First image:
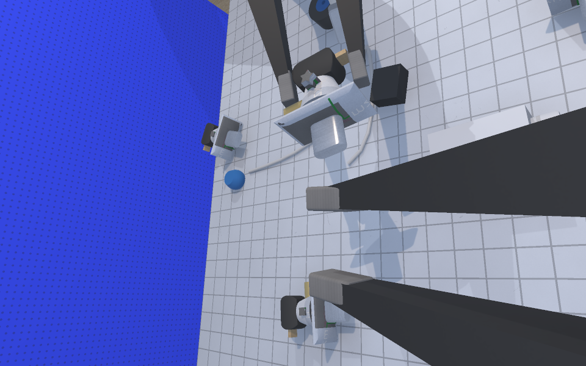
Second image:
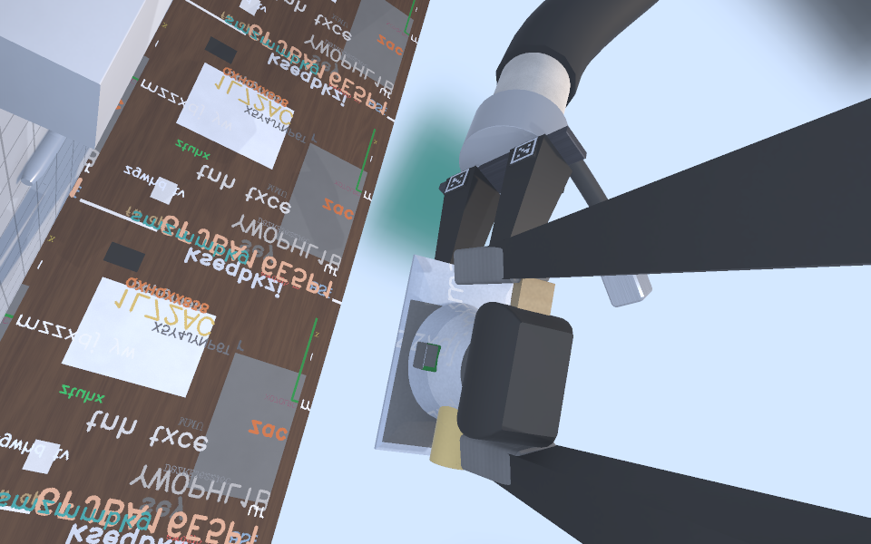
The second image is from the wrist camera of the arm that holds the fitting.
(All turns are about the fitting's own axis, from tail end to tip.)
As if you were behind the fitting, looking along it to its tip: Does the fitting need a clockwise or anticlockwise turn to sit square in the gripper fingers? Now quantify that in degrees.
14 degrees anticlockwise

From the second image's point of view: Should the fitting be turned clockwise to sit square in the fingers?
no

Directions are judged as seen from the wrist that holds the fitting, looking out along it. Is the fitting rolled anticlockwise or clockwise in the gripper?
clockwise
